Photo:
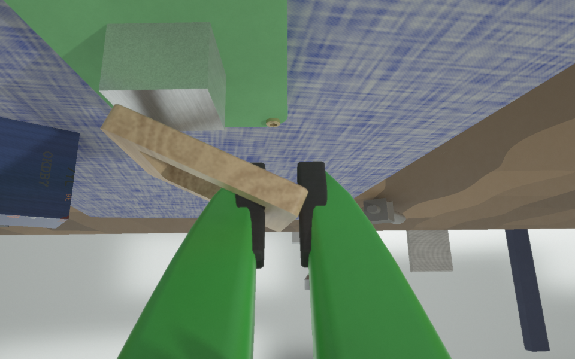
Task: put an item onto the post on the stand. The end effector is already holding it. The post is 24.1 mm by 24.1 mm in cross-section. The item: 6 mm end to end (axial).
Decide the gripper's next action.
Swing the item's rear end 24° right and 7° towards the camera, pivoting on its leading end. Roll it 7° counterclockwise, as seen from its rear end. Move the item 13.1 mm left and 7.9 mm towards the camera. Then push it straight on.
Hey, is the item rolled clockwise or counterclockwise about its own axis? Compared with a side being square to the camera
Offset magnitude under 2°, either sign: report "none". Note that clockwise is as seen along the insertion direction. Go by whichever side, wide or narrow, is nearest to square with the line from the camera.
counterclockwise
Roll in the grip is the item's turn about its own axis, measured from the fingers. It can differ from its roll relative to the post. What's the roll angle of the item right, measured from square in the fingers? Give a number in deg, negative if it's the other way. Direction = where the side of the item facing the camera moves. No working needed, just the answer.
7
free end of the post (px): (169, 112)
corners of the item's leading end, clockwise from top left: (111, 100), (310, 189), (286, 215), (158, 157)
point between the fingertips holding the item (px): (281, 171)
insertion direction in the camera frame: [-0.02, -0.96, 0.26]
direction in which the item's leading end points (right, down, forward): [0.40, -0.89, 0.24]
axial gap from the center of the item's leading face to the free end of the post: 12.1 mm
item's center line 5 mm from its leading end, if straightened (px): (217, 188)
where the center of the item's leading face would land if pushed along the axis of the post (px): (219, 128)
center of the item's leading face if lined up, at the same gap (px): (166, 158)
